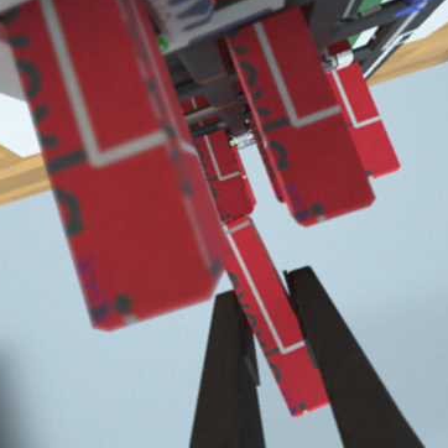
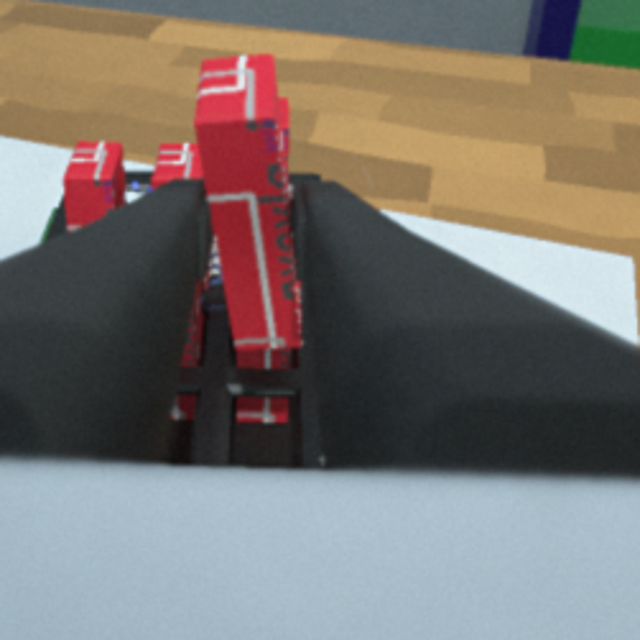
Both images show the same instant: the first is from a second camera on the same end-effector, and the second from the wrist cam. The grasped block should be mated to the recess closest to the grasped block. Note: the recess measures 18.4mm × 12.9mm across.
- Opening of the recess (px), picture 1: (200, 128)
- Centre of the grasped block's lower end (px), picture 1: (230, 222)
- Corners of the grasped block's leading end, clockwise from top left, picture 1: (210, 228), (242, 213), (247, 216), (219, 229)
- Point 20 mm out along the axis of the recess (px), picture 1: (222, 192)
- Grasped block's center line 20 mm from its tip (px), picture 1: (261, 289)
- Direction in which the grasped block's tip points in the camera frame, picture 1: [-0.41, -0.87, 0.27]
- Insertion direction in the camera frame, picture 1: [-0.33, -0.94, 0.13]
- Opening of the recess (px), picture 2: (262, 424)
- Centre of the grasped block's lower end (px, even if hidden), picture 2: (269, 314)
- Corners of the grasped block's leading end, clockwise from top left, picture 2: (244, 286), (294, 282), (296, 345), (242, 349)
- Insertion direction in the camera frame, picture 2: [0.00, 0.87, 0.50]
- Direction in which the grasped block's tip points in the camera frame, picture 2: [0.13, 0.80, 0.59]
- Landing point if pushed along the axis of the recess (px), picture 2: (266, 428)
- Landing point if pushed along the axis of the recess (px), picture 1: (197, 128)

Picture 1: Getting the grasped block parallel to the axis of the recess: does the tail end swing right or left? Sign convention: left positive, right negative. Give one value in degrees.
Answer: +6.1

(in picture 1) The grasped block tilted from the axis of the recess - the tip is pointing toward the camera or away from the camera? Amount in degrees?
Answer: 7.8° away

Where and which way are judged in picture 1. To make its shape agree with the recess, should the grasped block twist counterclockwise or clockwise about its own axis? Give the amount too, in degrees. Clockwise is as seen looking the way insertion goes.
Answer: 0.0°

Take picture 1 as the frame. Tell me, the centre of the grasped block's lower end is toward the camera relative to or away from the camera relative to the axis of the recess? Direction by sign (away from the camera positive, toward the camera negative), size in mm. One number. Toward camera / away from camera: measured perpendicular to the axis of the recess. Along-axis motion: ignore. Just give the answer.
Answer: -1

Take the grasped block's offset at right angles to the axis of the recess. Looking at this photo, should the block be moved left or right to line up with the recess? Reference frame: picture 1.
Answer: It should be moved right.

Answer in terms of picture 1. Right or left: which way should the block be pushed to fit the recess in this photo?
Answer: It should be pushed to the right.

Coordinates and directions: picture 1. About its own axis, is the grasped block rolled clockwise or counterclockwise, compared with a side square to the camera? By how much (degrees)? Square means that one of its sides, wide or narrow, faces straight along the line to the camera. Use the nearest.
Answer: 6.1° counterclockwise

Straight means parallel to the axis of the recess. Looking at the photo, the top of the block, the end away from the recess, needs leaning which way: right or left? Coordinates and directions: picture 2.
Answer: right

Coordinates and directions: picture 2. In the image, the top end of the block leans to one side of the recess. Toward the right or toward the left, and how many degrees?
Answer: Toward the left, 6.8°
